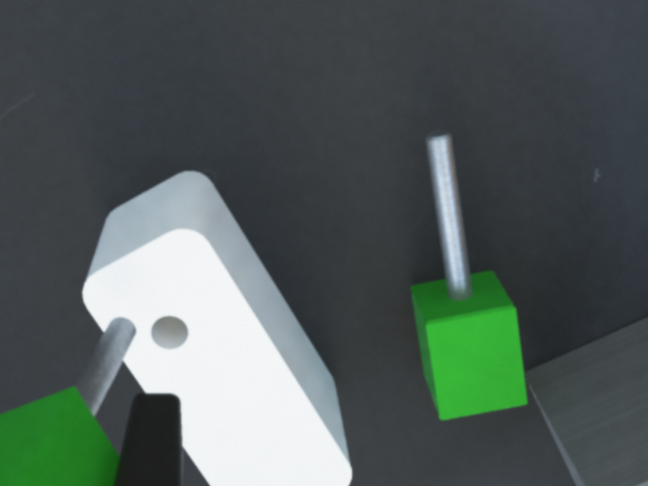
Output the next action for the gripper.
Swing the gripped round peg's tail end 9 degrees right and 6 degrees to the near side, pivoting on its tip. Move the gripped round peg 7 mm right and 2 mm to the far side. Then guide it straight in.

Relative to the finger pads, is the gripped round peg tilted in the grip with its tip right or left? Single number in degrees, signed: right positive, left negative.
8

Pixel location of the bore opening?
x=169, y=332

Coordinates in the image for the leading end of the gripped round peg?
x=123, y=327

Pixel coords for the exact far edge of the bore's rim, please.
x=166, y=349

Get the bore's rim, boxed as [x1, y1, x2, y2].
[150, 315, 188, 349]

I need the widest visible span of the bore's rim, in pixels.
38

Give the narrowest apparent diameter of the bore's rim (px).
34

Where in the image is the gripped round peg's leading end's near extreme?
x=124, y=318

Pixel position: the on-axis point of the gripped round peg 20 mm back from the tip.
x=82, y=404

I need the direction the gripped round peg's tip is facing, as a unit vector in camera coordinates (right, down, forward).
[0.13, -0.37, 0.92]

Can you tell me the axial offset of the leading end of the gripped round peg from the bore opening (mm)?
4

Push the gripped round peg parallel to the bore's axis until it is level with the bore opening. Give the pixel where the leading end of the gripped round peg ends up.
x=126, y=315
